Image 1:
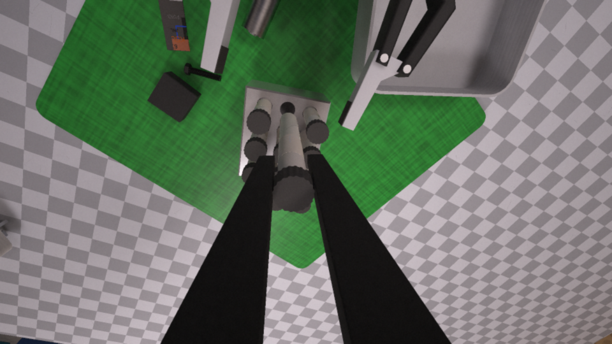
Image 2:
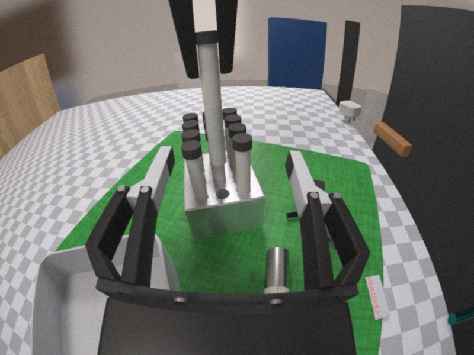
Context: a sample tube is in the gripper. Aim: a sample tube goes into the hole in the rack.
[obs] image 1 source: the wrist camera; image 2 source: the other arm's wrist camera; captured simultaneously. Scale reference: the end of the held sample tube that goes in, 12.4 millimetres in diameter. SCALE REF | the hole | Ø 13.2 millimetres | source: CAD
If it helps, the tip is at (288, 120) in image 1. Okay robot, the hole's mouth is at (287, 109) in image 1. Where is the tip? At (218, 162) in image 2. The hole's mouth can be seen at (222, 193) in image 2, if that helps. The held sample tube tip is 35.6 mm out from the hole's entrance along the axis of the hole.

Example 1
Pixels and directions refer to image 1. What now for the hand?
It's lined up and straight, so guide it straight in.
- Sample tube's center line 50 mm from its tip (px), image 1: (290, 145)
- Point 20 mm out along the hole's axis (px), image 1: (288, 115)
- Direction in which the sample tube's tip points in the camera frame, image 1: [-0.08, -0.46, 0.89]
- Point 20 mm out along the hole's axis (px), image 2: (220, 177)
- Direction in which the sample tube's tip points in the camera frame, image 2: [0.04, 0.76, 0.65]
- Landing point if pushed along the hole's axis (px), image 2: (222, 193)
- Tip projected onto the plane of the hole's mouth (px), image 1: (287, 109)
